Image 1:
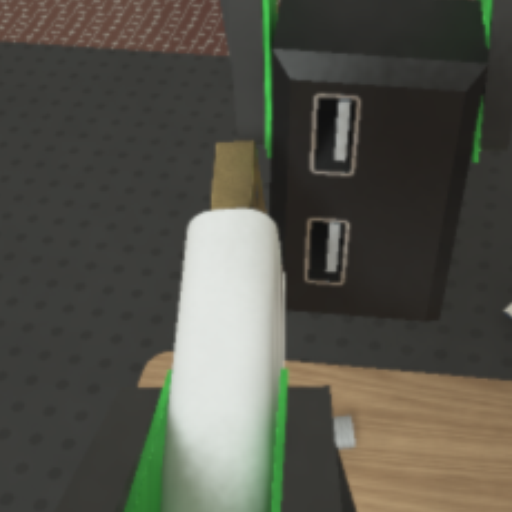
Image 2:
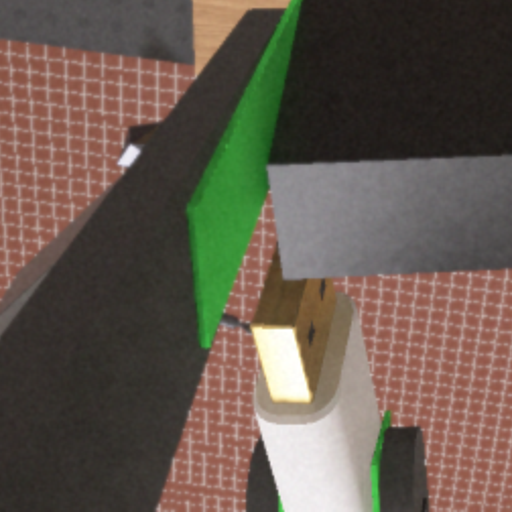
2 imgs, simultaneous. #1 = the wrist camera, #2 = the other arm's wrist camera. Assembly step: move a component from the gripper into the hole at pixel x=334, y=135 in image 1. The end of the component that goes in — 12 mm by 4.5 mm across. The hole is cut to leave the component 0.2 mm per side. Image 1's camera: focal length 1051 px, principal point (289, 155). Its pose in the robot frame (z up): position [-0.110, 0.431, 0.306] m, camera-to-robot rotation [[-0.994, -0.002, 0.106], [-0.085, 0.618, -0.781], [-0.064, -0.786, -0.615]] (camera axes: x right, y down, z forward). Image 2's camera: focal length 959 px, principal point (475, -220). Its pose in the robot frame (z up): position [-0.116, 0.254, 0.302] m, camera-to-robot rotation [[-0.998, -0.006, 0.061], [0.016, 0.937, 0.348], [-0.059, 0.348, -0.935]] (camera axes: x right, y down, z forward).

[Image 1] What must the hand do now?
Tilt the component's back end 4° left, pivoting on its leading end. Roll it 7° clockwise, as seen from its back end. Shift the component 10.5 mm right. Then guide it straight in.

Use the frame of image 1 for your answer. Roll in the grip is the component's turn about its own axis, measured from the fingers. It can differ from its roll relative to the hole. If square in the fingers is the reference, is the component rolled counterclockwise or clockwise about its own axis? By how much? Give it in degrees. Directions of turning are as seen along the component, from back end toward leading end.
counterclockwise, 4°

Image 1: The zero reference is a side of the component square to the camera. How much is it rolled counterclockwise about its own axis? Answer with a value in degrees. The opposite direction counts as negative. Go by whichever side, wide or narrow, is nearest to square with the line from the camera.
9
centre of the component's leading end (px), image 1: (241, 178)
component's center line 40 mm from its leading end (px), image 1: (223, 487)
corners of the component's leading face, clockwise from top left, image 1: (215, 141), (255, 139), (266, 213), (229, 215)
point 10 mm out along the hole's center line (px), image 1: (330, 192)
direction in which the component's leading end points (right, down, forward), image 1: [0.01, -0.67, 0.74]
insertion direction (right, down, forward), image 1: [0.08, -0.67, 0.74]
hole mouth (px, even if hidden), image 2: (383, 197)
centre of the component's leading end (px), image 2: (287, 272)
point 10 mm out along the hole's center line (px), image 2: (388, 267)
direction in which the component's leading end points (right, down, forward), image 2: [-0.09, -0.91, -0.41]
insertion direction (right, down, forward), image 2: [-0.02, -0.91, -0.41]
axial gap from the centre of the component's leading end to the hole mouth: 9.4 mm
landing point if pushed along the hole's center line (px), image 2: (277, 206)
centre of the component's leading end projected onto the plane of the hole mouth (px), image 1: (250, 126)
